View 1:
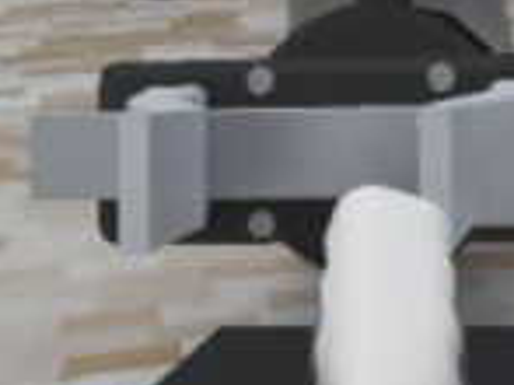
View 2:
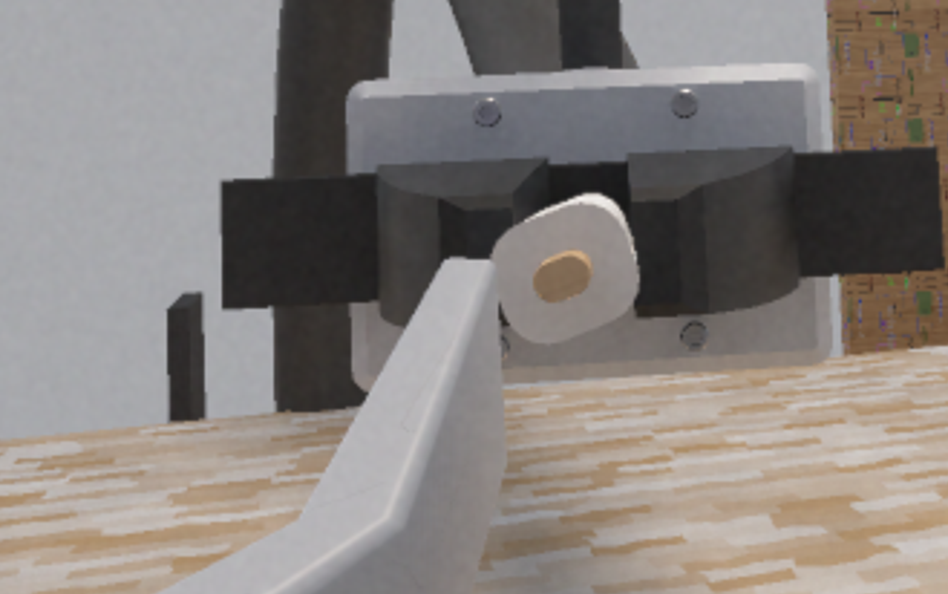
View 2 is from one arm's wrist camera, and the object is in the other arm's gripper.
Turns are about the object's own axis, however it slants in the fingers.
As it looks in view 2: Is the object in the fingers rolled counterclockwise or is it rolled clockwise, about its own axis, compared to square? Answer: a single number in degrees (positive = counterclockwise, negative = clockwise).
19
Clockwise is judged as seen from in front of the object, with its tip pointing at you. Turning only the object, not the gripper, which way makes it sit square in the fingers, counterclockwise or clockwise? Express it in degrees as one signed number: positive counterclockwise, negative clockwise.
-19
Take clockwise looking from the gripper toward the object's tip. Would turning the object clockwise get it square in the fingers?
No
